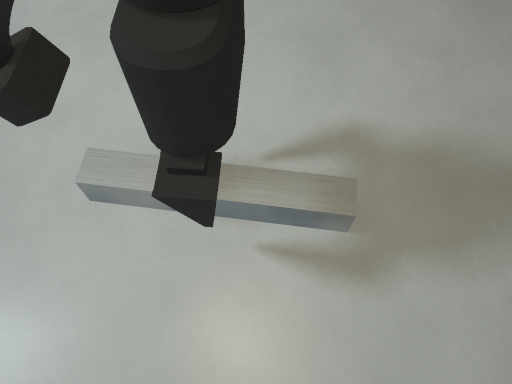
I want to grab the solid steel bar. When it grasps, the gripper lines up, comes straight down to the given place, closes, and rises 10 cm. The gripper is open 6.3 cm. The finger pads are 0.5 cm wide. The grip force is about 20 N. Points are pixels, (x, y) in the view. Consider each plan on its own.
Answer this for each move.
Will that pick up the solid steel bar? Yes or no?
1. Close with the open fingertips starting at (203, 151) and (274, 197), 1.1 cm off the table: No
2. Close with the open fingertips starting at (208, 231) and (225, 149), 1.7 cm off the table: Yes
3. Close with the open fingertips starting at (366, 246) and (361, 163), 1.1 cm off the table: No
